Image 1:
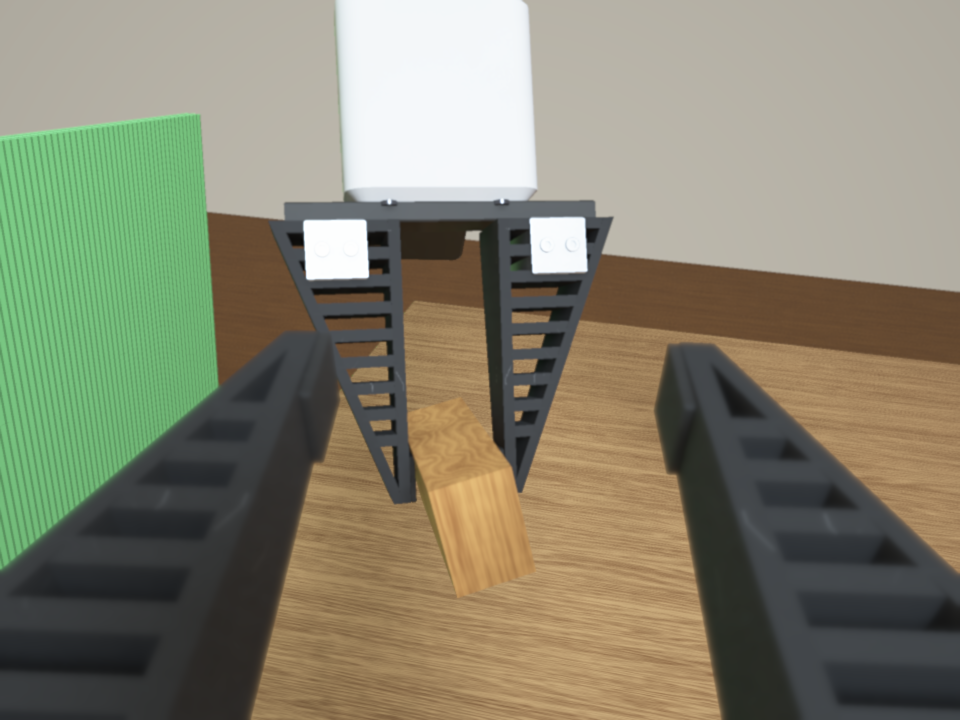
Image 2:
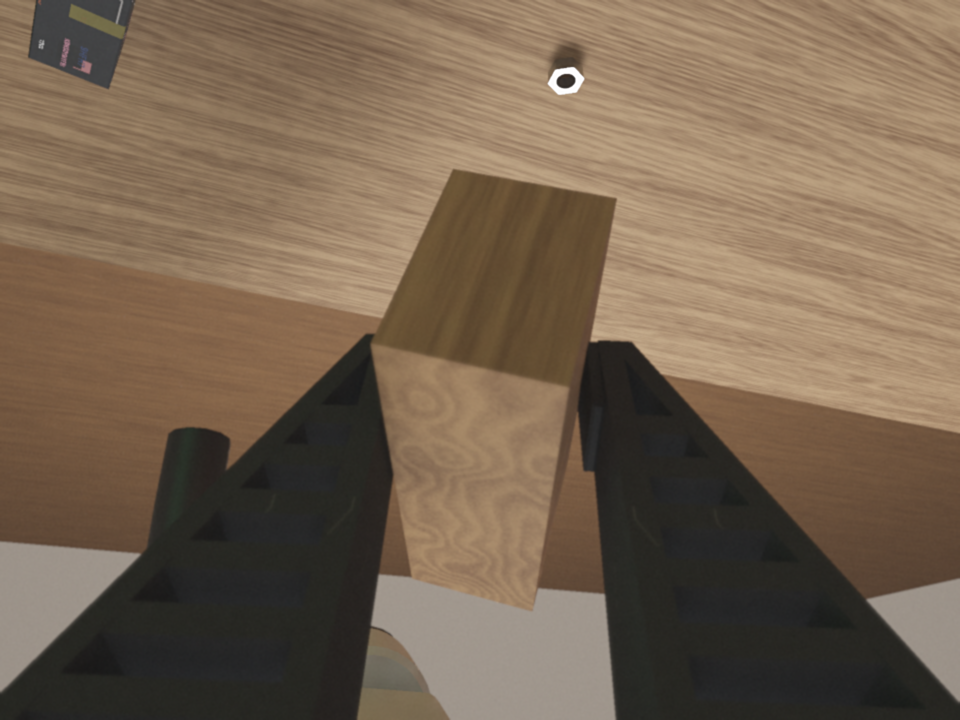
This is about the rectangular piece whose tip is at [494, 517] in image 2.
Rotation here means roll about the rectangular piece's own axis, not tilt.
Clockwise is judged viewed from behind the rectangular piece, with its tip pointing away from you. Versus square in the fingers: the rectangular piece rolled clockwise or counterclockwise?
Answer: clockwise
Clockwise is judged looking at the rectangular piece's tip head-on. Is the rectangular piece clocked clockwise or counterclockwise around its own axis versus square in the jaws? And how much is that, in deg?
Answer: counterclockwise, 13°
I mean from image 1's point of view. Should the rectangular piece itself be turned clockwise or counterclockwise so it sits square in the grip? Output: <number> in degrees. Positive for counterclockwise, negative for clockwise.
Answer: -13
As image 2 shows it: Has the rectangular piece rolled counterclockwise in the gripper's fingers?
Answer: no
